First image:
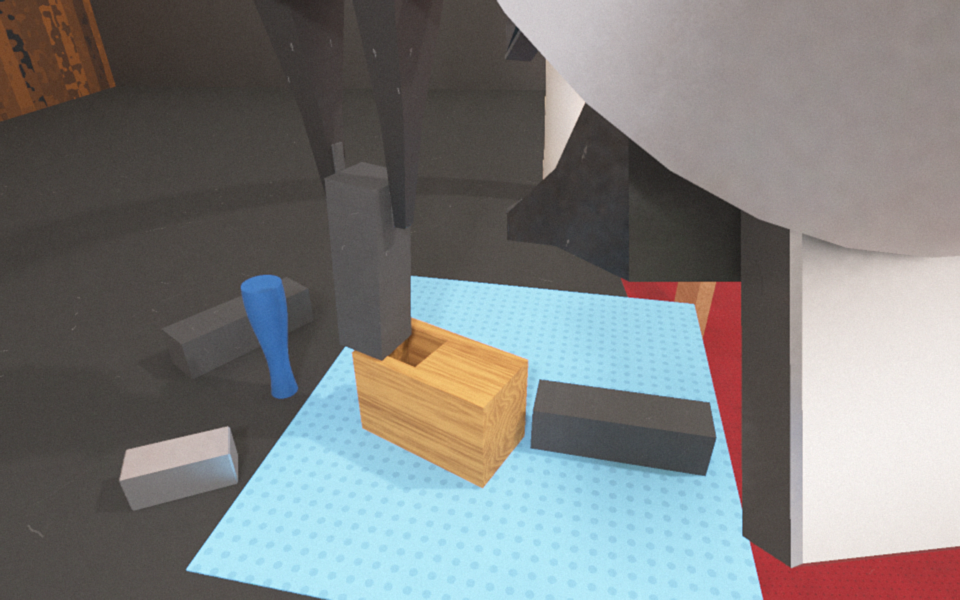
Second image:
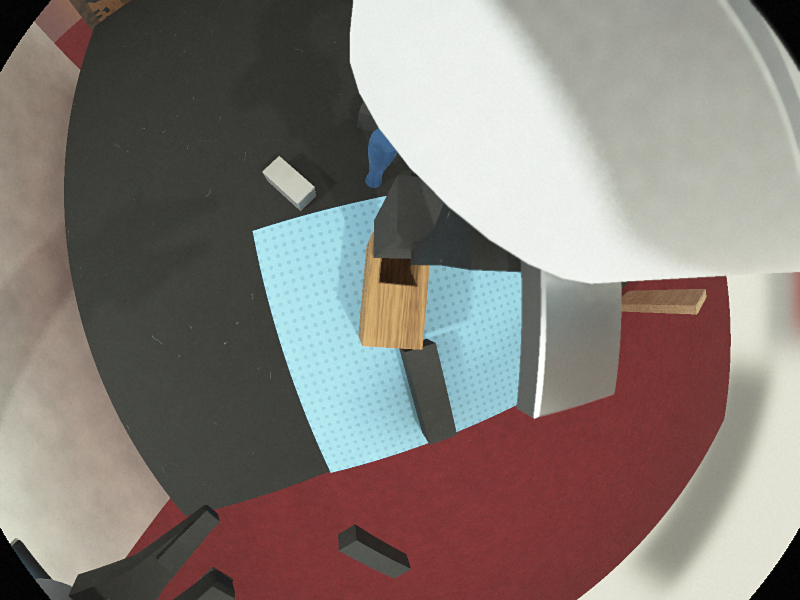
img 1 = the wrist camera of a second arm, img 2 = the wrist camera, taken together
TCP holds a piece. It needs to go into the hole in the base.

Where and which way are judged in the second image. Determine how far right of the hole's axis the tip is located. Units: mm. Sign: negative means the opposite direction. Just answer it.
-6
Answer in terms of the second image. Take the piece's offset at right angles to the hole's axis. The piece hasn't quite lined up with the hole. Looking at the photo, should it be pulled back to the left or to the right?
It should be pulled back to the right.
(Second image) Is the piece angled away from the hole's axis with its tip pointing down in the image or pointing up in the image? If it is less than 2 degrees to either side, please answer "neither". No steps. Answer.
Up
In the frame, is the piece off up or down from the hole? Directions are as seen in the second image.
up
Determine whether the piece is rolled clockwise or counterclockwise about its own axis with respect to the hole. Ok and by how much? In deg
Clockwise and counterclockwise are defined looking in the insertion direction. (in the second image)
5 degrees counterclockwise
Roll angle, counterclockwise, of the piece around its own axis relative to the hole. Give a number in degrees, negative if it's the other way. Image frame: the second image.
5
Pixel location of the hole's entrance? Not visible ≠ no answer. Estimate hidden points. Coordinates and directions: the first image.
(410, 344)
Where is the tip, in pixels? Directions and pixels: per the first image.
(376, 339)
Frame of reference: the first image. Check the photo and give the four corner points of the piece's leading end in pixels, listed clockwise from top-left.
(339, 344), (370, 319), (411, 334), (382, 361)
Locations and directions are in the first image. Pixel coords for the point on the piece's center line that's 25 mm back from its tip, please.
(374, 303)
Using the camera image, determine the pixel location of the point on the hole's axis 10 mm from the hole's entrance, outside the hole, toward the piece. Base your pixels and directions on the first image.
(409, 330)
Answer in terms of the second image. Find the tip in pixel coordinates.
(392, 239)
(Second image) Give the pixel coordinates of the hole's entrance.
(400, 264)
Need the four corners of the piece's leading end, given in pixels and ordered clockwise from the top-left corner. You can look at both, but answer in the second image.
(374, 220), (411, 221), (411, 258), (373, 257)
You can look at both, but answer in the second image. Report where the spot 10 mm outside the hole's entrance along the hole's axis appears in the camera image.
(403, 263)
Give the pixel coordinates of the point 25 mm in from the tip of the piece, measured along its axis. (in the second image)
(398, 234)
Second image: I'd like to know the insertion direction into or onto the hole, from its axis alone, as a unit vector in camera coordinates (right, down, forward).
[-0.20, 0.00, 0.98]
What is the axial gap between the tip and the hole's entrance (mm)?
1
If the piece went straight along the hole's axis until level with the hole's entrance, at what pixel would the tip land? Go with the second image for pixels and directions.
(392, 239)
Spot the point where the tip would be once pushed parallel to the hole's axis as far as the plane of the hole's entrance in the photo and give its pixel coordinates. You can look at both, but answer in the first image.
(376, 341)
